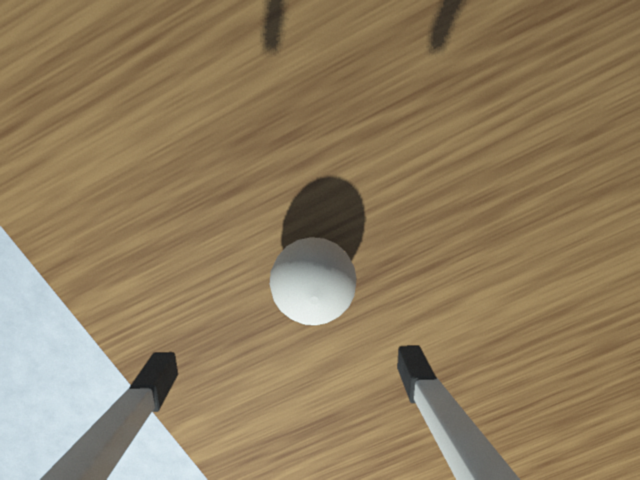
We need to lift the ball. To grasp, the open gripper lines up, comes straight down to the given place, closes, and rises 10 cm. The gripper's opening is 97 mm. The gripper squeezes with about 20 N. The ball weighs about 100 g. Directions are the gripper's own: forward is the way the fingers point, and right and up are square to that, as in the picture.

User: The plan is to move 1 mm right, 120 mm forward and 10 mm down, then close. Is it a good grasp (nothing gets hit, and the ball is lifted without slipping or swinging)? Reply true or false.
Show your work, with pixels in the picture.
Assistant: Open fingertips: (235, 276) and (359, 273)
Their height above the table: 37 mm
Way in: clear.
The fingers overlap it by 31 mm from their tips.
Width at the pads: 66 mm
Once gripped, the pads press on it about 15° from head-on.
Weight: about 100 g
Center of mass: (313, 280), 7 mm horizontally from the middle of where it's gripped
The pads can hold that.
Answer: true
